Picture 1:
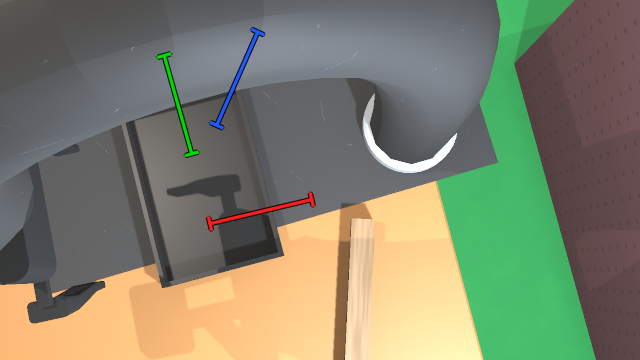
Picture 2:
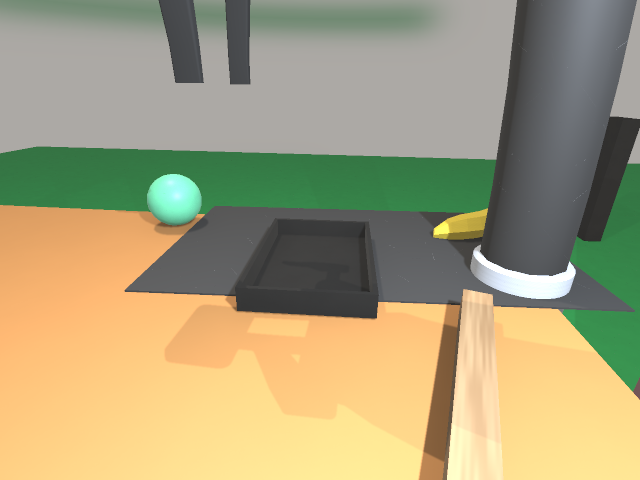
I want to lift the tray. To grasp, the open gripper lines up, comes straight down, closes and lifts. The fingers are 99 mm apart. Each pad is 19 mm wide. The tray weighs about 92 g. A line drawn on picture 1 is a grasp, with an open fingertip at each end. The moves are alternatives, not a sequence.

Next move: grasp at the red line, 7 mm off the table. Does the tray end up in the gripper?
Yes.

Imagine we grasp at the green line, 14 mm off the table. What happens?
It's held firmly, and lifts cleanly.
